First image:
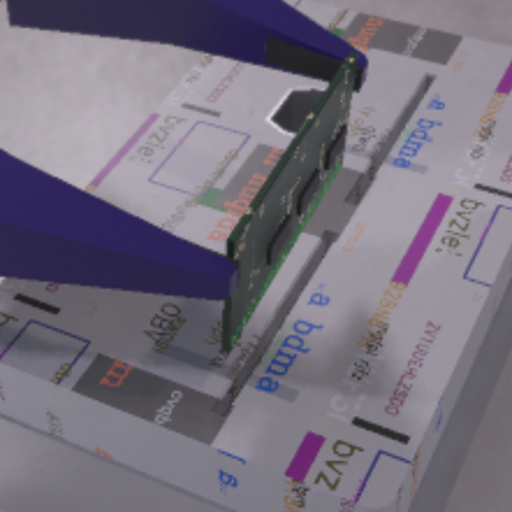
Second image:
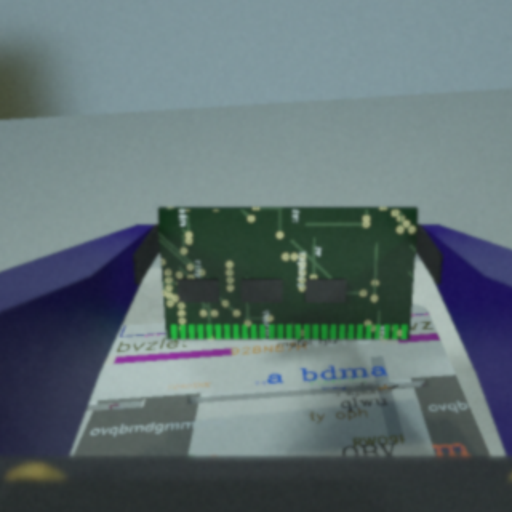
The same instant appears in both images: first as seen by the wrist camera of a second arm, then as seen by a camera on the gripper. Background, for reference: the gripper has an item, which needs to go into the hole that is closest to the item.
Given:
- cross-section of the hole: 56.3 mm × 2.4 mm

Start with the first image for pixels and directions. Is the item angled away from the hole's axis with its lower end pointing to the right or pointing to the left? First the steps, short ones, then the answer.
Lower end at (286, 251)
30 mm back along its center line: (296, 143)
If it were straight, that would be at (288, 131)
The difference has a component of 8.5 px to the right
At about 5.47 px/mm, that's 8.5 / 5.47 = 1.6 mm
Its back end leans asin(1.6 / 30) = 3° that way, so its lower end points to the left
=> Left
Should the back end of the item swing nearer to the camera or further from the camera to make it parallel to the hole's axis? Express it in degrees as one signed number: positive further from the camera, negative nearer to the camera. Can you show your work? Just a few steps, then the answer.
Lower end at (286, 251)
30 mm back along its center line: (296, 143)
If it were straight, that would be at (288, 131)
The difference has a component of 11.2 px nearer to the camera
At about 3.3 px/mm, that's 11.2 / 3.3 = 3.4 mm
Its back end leans asin(3.4 / 30) = 7° that way, so its lower end points further from the camera
=> 7
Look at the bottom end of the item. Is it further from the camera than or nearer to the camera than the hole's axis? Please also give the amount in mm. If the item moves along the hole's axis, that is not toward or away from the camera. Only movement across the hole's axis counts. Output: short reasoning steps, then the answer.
The first image: lower end at (286, 251), hole at (279, 316)
The second image: lower end at (288, 338), hole at (307, 390)
Let g be the gap along the axis, d the offset away from the first image's camera, and s the offset to the right in the first image
s ≈ 1.0 mm
In the first image it looks 12.8 mm out along the axis: 0.7 g + 0.71 d = 12.8
In the second image it looks 11.7 mm out along the axis: 0.79 g - 0.23 d + 0.57 s = 11.7
Solving: g = 15.0 mm, d = 3.2 mm
=> 3.2 mm further
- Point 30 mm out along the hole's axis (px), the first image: (281, 204)
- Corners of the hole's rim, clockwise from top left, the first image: (326, 232), (336, 235), (224, 414), (213, 410)
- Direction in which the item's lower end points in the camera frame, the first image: [0.00, 0.71, 0.70]
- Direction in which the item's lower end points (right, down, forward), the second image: [0.00, 0.96, 0.29]
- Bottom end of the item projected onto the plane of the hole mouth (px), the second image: (293, 392)
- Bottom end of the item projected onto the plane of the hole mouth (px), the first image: (285, 305)
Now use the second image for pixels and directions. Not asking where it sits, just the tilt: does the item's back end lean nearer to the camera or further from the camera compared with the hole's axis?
Further
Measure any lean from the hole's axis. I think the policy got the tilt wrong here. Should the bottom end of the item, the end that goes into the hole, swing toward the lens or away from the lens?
away
